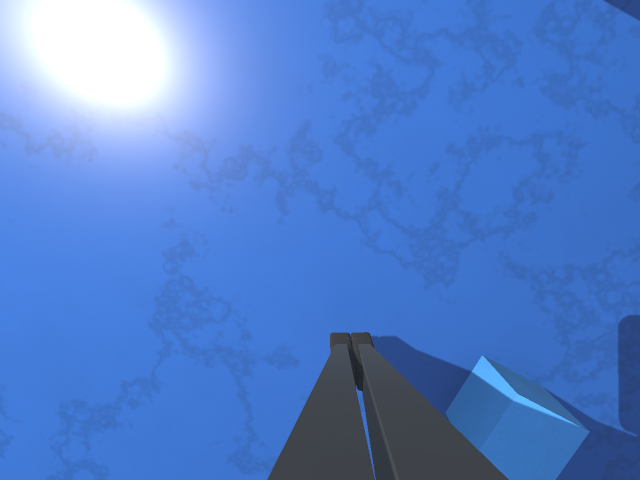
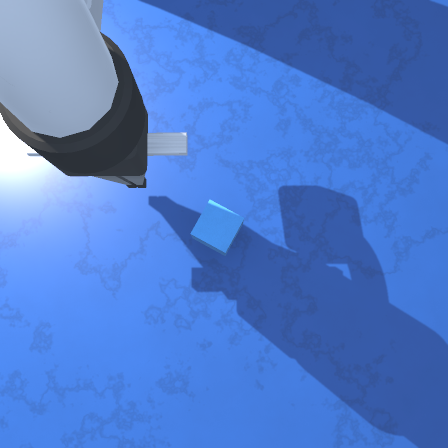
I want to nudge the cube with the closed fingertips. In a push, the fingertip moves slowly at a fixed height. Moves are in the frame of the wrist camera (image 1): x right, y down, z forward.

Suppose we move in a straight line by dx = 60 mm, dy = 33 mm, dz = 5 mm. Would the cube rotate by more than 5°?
No
